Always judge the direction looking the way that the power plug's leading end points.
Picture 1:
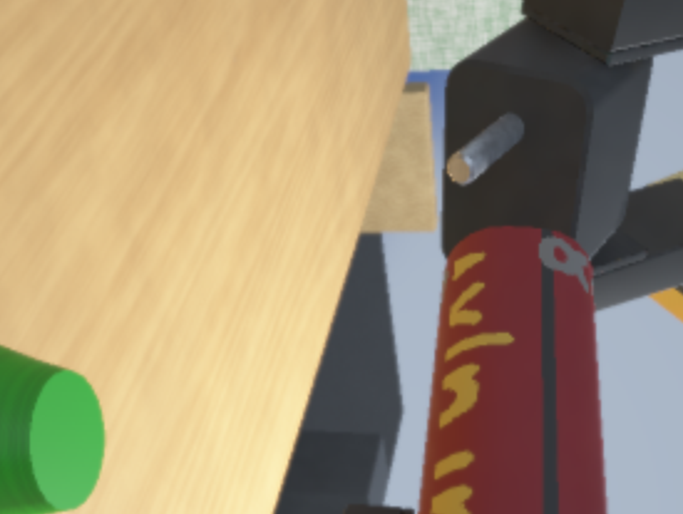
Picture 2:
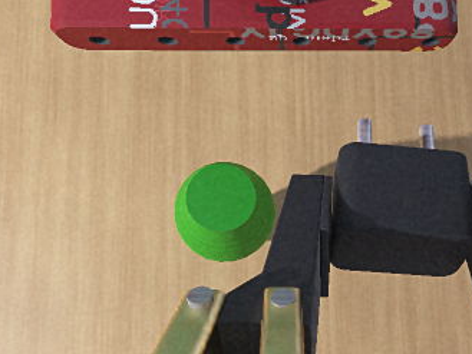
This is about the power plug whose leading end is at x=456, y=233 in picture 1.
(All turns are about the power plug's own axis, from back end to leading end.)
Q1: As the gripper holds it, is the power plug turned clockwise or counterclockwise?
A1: clockwise
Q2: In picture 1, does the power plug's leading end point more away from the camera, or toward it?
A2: toward
